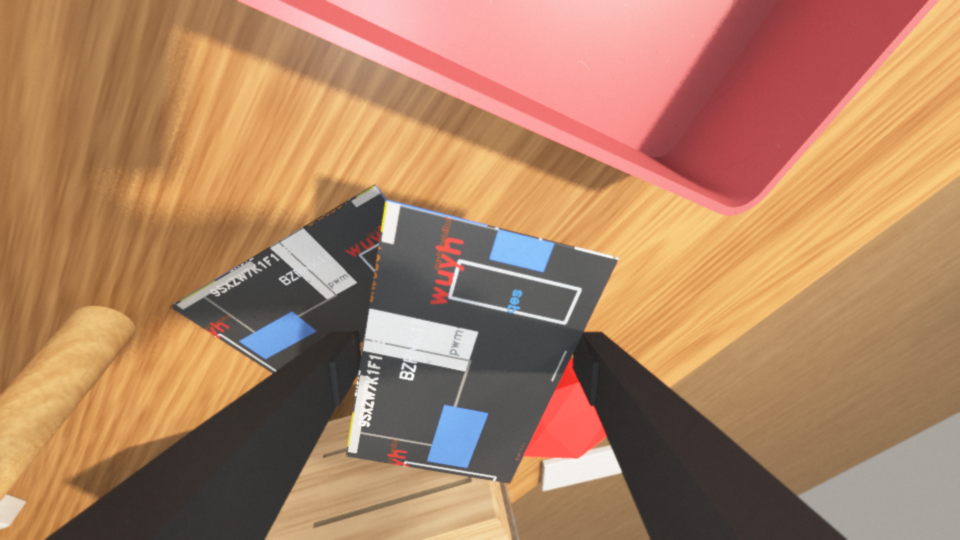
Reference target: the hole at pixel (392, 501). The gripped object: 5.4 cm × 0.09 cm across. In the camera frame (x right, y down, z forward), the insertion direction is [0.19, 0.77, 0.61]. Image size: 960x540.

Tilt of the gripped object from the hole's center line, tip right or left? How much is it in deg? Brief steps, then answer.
Tip at (430, 469)
50 mm back along its center line: (467, 352)
If it were straight, that would be at (375, 378)
The difference has a component of 82.1 px right
At about 3.82 px/mm, that's 82.1 / 3.82 = 21.5 mm
Its tail end leans asin(21.5 / 50) = 25° that way, so its tip points left
Final answer: left, 25 degrees

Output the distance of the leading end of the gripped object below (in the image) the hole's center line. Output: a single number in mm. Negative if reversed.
-4.3

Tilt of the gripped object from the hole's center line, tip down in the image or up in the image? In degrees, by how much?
down, 11 degrees

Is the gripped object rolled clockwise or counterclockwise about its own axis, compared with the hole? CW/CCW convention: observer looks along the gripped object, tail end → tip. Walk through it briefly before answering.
Across its tip, its midline runs from (350, 456) to (505, 482)
Matched to the hole, that would run from (347, 471) to (503, 467)
So it's rolled about 11° clockwise
Final answer: clockwise

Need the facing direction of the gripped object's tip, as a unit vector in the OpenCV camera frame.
[-0.26, 0.86, 0.45]

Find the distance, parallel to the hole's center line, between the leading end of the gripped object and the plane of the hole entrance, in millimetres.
11.7 mm

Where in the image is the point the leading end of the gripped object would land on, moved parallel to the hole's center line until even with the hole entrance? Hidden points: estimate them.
(439, 484)
